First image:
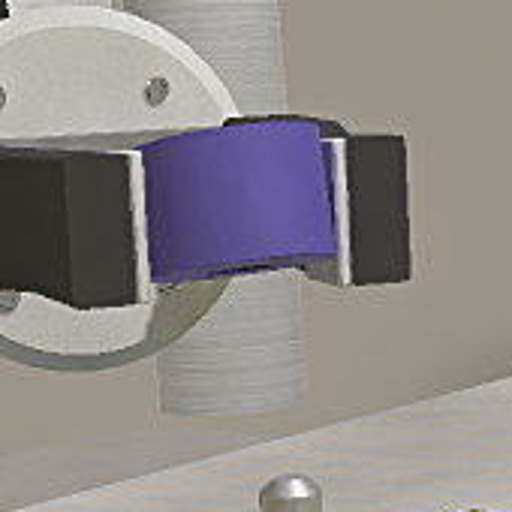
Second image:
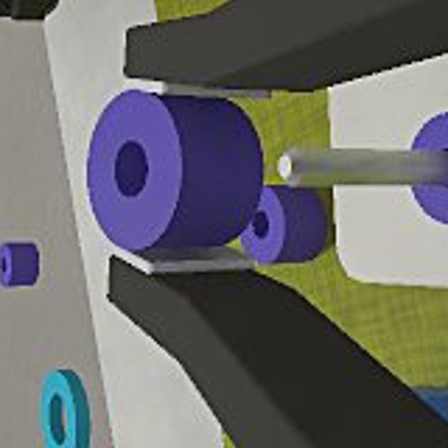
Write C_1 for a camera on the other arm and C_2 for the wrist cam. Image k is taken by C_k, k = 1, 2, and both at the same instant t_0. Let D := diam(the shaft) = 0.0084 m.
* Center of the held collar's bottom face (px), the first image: (240, 269)
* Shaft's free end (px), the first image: (289, 477)
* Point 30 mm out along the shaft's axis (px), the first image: (275, 254)
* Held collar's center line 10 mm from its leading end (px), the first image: (231, 199)
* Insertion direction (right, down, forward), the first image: [0.06, 0.99, 0.10]
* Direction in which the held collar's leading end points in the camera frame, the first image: [0.14, 0.99, -0.04]
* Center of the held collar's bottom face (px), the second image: (212, 171)
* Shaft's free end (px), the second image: (284, 166)
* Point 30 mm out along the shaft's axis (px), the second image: (160, 165)
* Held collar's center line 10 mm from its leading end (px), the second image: (169, 170)
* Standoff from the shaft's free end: 27 mm
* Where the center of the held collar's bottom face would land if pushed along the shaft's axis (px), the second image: (329, 172)
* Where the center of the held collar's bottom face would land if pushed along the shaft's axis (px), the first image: (252, 460)

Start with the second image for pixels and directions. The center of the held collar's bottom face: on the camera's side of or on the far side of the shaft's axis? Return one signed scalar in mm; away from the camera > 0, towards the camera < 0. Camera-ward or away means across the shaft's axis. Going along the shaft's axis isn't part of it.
-14

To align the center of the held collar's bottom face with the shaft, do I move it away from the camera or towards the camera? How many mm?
14 mm away

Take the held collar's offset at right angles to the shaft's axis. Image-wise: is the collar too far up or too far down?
Too far down

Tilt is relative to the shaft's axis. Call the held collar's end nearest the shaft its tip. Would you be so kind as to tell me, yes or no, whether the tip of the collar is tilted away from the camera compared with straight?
Yes

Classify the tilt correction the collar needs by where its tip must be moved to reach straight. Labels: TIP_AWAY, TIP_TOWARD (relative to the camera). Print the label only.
TIP_TOWARD

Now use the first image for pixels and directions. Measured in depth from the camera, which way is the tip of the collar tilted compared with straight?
Toward the camera

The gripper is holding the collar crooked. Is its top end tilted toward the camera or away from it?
away
